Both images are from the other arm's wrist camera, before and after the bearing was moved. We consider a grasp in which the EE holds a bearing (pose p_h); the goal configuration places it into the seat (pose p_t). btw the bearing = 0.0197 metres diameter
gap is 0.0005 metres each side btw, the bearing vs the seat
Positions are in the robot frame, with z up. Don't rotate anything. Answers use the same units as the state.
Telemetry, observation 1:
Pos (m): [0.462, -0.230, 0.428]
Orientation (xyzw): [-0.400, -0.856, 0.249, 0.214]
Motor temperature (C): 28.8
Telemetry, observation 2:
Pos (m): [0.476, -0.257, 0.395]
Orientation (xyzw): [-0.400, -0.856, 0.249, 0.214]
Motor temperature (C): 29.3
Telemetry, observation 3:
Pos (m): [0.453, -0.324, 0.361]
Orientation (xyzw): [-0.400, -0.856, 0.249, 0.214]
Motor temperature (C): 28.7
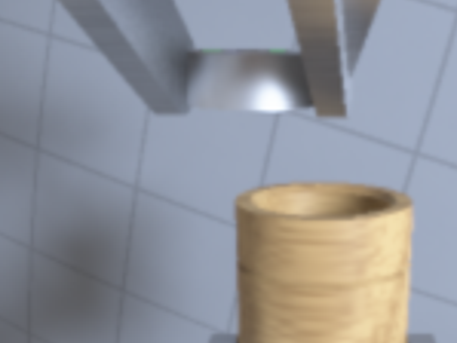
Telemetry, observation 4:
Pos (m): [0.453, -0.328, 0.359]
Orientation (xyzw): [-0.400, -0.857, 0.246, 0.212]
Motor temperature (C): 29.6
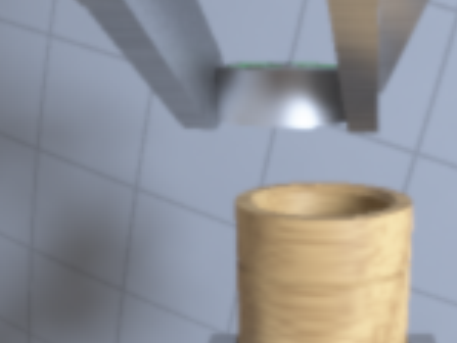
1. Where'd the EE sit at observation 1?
[0.462, -0.230, 0.428]
